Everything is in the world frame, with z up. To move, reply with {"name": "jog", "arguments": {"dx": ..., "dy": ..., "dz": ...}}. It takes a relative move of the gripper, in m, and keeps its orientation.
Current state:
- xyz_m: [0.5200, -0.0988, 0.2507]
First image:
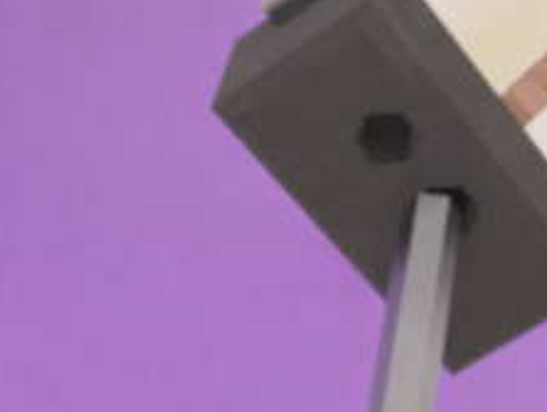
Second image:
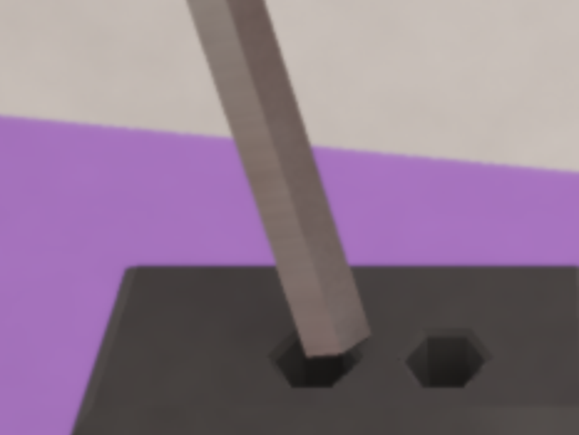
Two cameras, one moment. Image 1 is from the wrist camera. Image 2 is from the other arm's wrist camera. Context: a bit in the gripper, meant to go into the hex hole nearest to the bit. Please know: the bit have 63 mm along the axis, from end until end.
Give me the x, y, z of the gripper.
[0.5200, -0.0988, 0.2507]
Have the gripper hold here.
{"name": "jog", "arguments": {"dx": 0.0000, "dy": 0.0000, "dz": 0.0000}}
